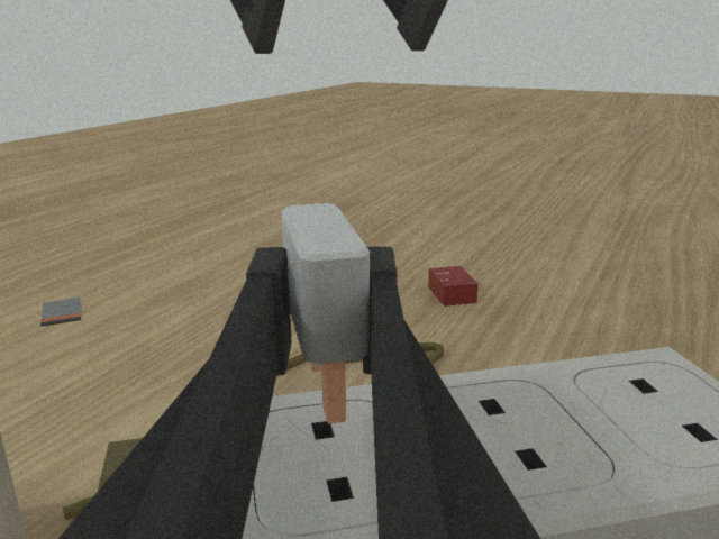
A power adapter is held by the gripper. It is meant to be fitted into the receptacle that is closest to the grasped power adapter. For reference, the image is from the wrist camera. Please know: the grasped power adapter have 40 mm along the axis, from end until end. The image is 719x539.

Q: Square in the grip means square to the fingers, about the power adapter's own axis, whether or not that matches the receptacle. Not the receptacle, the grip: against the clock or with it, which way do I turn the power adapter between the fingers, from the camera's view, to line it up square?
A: with
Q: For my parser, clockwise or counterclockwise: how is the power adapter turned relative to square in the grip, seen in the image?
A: counterclockwise
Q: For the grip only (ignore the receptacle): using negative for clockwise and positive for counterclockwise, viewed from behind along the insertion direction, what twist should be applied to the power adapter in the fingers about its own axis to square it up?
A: -12°
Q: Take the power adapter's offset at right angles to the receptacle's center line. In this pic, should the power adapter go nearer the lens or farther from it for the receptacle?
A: Nearer
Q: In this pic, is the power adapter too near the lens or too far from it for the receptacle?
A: Too far
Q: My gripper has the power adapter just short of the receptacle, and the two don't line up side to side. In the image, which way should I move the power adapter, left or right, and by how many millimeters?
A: Right, 1 mm
